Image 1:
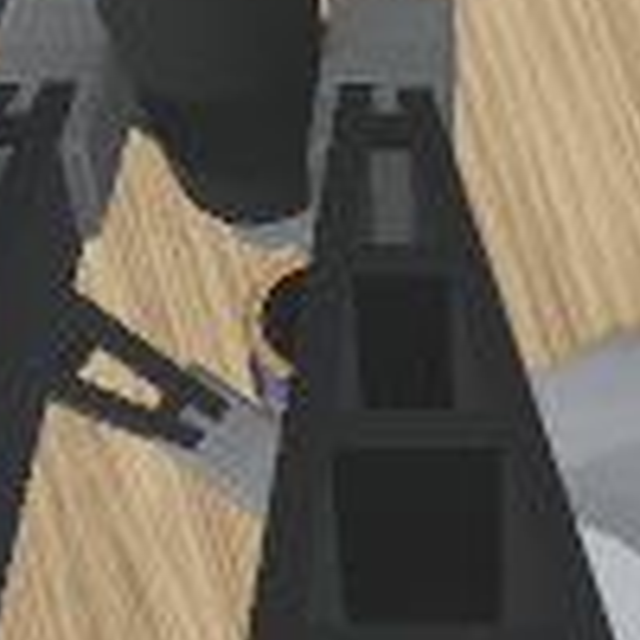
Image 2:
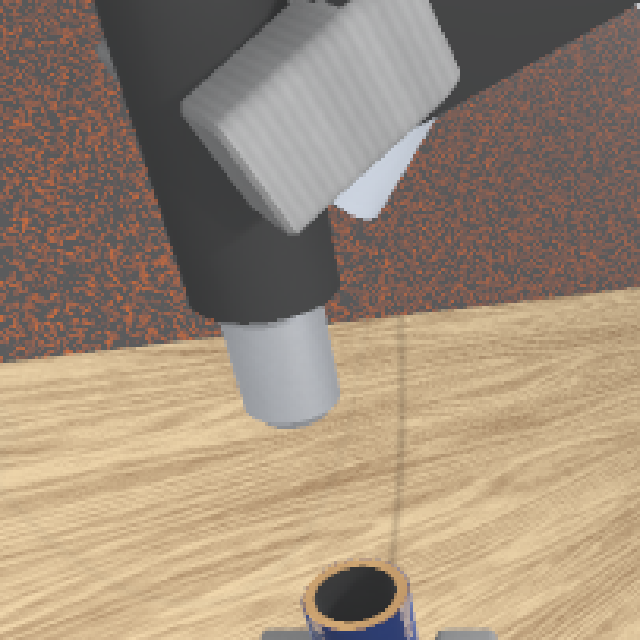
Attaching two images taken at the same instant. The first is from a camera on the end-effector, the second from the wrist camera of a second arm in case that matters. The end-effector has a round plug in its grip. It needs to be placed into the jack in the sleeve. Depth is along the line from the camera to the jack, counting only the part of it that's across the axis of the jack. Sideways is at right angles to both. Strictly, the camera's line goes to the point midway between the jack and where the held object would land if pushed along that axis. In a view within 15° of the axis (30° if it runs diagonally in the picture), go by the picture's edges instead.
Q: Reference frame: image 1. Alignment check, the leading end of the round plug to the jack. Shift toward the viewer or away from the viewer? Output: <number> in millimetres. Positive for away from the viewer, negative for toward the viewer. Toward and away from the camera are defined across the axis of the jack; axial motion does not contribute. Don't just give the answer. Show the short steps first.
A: Image 1: leading end at (277,199), jack at (313,316)
Image 2: leading end at (295,410), jack at (355,593)
Let g be the gap along the axis, d the offset away from image 1's camera, and s the offset to the right in image 1
s ≈ 0.3 mm
In image 1 it looks 11.4 mm out along the axis: 0.31 g + 0.95 d = 11.4
In image 2 it looks 21.8 mm out along the axis: 0.75 g - 0.41 d + 0.51 s = 21.8
Solving: g = 30.1 mm, d = 2.2 mm
Final answer: -2.2
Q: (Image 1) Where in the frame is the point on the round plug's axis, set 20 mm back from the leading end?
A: (249,114)
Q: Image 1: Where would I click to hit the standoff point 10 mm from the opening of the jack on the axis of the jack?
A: (304,287)
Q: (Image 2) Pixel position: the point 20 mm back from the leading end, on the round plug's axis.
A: (250,228)
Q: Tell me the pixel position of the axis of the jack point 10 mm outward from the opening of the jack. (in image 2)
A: (342,537)
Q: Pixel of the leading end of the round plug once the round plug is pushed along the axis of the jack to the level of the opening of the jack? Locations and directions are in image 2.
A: (343,601)
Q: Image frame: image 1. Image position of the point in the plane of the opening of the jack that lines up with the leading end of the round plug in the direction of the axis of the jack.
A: (310,297)
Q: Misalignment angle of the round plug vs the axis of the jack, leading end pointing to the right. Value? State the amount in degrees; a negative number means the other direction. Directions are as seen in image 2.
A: 0
